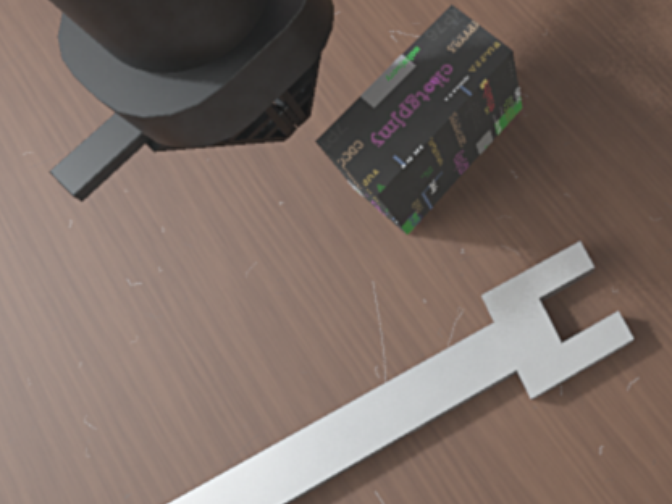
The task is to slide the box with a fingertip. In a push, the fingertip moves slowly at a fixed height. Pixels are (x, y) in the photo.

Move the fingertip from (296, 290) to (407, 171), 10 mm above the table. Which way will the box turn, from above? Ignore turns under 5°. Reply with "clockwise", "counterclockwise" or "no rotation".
no rotation
